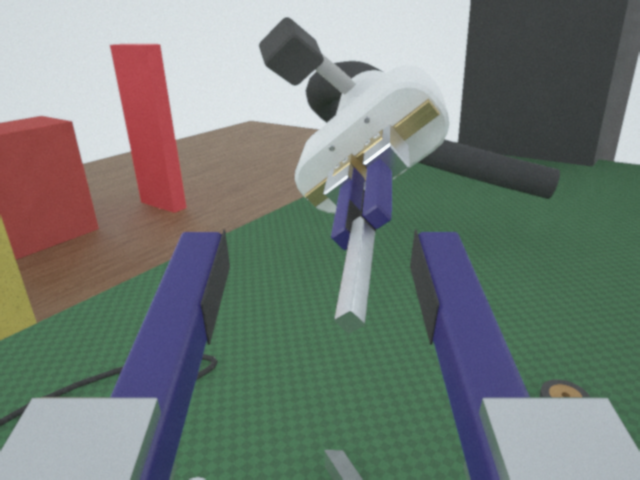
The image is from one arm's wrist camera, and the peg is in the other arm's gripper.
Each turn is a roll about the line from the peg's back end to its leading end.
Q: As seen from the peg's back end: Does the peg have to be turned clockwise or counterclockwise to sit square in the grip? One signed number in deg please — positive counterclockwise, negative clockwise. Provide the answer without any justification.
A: 0
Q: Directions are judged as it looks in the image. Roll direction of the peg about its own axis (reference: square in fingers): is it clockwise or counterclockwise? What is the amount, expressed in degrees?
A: 0 degrees
